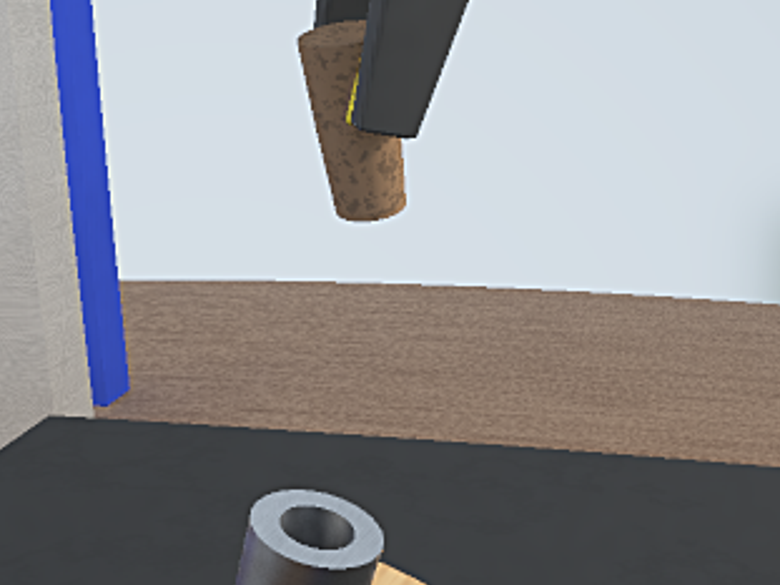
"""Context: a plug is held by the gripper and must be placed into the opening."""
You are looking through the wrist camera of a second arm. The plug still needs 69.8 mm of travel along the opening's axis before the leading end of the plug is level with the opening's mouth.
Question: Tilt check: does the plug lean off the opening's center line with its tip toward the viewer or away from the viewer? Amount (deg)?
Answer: away, 10°
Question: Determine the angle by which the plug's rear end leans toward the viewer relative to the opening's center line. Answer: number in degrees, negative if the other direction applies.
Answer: 10
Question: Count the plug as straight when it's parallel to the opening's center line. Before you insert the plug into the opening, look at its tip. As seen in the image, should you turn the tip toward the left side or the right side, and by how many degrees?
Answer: The left side, 19 degrees
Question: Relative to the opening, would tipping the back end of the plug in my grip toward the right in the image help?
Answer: Yes
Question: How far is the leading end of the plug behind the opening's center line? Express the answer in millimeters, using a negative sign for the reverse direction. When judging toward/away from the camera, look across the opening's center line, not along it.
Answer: 15.4
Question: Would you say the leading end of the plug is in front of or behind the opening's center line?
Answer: behind
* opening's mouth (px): (317, 527)
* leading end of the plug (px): (371, 206)
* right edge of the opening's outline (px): (355, 536)
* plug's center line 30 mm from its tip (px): (349, 71)
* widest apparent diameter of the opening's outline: 77 px
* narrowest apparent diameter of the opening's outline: 41 px
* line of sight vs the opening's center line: 58°
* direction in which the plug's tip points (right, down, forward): [0.20, 0.77, 0.60]
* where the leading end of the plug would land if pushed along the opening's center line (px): (304, 488)
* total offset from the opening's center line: 16.2 mm
